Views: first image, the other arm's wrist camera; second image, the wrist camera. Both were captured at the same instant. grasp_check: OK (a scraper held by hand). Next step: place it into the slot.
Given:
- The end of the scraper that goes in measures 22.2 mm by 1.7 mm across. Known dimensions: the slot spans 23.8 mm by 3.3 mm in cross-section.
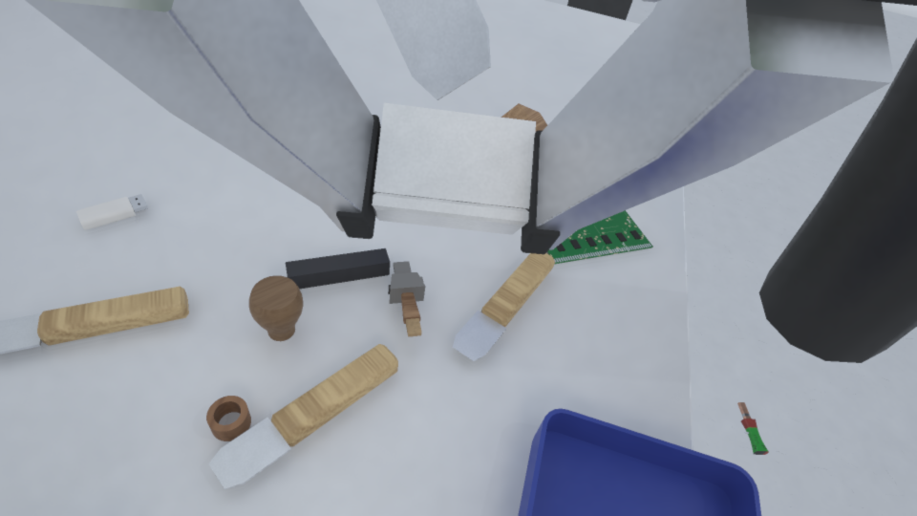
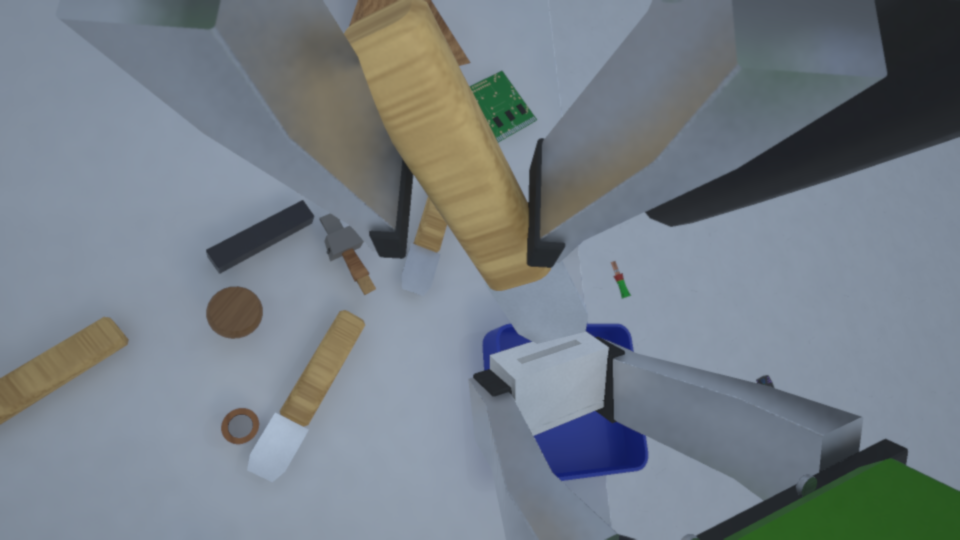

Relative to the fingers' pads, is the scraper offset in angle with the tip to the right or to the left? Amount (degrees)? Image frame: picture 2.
Right, 28°
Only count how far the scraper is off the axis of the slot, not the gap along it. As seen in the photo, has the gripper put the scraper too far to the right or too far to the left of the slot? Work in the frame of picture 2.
It has put it too far to the right.
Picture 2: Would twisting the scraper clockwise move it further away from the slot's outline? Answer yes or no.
Yes
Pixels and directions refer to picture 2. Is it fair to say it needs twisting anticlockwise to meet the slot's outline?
Yes
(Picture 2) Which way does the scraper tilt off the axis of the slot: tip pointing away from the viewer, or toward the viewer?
Away
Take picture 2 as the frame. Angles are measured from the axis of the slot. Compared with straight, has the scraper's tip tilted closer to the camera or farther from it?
Farther from the camera.
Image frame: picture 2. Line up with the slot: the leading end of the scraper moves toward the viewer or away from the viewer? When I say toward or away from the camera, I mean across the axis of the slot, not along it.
Away
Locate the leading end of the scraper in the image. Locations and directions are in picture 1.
(463, 84)
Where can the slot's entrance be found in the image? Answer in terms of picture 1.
(457, 124)
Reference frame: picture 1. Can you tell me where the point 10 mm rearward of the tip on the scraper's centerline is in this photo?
(445, 45)
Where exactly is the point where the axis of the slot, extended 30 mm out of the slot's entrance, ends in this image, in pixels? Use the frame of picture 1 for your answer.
(468, 12)
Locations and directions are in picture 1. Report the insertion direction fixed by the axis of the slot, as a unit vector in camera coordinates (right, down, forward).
[-0.09, 0.99, -0.12]
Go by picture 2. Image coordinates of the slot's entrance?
(549, 351)
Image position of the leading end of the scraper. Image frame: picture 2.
(560, 336)
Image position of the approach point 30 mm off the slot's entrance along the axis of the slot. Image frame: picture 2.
(552, 267)
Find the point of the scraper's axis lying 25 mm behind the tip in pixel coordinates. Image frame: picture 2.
(532, 289)
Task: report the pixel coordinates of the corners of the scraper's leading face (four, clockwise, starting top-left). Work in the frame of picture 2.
(536, 341), (584, 329), (585, 332), (537, 343)
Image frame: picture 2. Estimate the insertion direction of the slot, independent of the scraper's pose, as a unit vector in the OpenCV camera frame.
[0.02, 0.91, 0.41]
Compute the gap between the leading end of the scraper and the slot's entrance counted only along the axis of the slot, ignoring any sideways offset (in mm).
8 mm
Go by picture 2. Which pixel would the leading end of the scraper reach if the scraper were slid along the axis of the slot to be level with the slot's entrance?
(559, 359)
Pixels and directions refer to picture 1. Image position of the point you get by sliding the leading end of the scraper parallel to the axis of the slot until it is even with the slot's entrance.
(460, 116)
